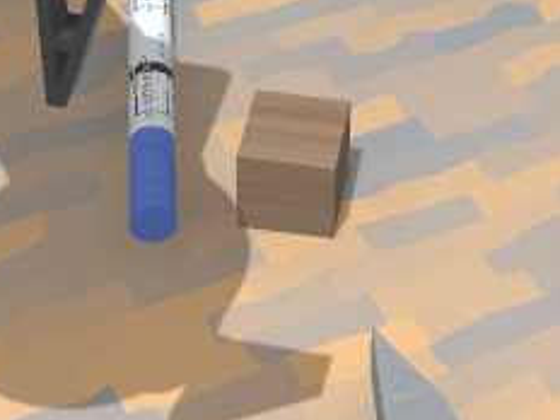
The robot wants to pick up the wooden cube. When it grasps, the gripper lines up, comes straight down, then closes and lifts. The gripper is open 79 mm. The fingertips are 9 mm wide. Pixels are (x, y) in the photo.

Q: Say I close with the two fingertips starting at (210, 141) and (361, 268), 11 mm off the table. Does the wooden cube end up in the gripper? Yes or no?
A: No
